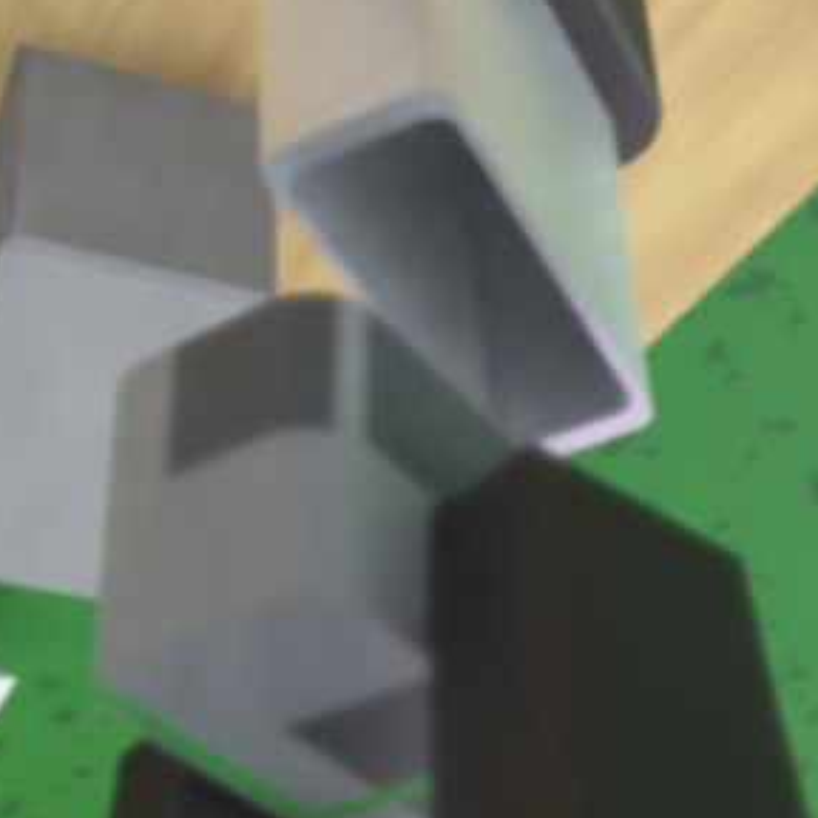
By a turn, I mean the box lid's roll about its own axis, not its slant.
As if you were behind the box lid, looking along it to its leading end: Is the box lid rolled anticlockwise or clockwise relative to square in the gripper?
Clockwise
